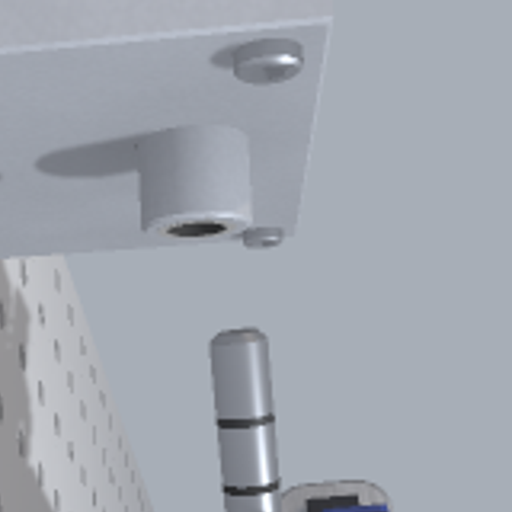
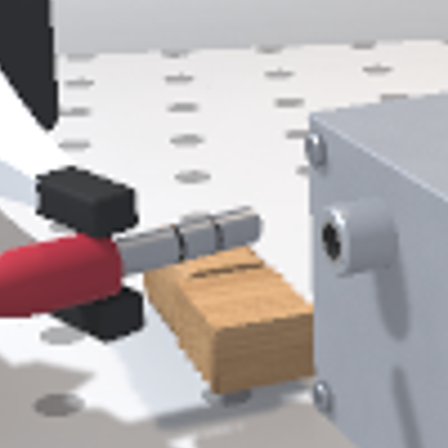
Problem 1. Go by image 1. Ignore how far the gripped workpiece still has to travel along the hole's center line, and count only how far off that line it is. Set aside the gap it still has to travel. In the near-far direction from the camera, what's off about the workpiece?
It's too near the camera.

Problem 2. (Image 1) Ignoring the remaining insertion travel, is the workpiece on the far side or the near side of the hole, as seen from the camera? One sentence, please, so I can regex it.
It is on the near side.

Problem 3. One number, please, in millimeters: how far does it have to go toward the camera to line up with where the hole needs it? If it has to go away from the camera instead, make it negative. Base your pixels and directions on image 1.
-5 mm

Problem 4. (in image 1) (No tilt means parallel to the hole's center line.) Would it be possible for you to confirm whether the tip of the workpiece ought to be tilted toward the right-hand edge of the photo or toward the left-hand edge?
It ought to be tilted toward the right-hand edge.

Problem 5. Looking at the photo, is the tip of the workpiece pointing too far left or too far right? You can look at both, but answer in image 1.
It's pointing too far left.

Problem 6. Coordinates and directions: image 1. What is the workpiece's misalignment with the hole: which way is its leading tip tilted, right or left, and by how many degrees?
Left, 2.3 degrees

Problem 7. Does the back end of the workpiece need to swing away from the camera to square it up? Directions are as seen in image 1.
No

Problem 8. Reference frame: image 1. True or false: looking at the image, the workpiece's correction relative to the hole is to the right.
False

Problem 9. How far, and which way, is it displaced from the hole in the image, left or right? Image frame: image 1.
4 mm right
